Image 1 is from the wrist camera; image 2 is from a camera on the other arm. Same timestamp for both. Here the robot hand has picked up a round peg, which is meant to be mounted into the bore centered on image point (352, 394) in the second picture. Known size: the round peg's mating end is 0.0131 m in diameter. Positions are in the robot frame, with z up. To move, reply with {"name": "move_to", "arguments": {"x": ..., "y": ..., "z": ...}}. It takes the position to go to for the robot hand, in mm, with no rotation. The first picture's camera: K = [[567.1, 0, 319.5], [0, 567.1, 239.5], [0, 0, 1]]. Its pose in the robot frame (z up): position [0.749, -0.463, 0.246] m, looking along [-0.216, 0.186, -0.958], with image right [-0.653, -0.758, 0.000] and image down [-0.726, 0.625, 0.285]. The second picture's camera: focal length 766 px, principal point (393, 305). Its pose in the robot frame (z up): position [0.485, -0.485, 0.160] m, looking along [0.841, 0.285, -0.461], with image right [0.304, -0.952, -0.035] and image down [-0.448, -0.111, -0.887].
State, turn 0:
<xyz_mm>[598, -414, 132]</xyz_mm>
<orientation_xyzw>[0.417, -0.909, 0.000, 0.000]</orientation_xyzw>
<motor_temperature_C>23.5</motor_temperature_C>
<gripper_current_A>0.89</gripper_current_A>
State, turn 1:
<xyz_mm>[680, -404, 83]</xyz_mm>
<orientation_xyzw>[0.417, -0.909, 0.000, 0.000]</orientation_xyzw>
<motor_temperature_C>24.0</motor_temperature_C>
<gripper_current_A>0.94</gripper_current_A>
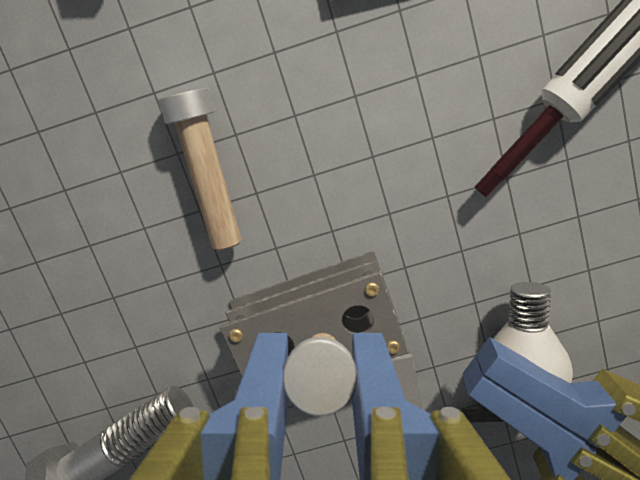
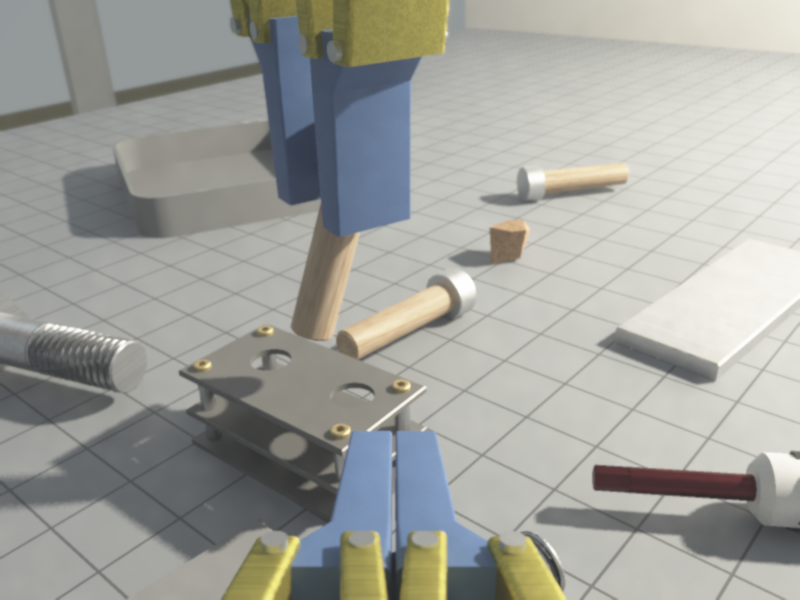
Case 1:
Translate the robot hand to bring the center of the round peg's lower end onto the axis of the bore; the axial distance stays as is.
{"name": "move_to", "arguments": {"x": 674, "y": -419, "z": 83}}
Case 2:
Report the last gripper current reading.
0.94 A
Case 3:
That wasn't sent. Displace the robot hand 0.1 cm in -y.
{"name": "move_to", "arguments": {"x": 680, "y": -405, "z": 83}}
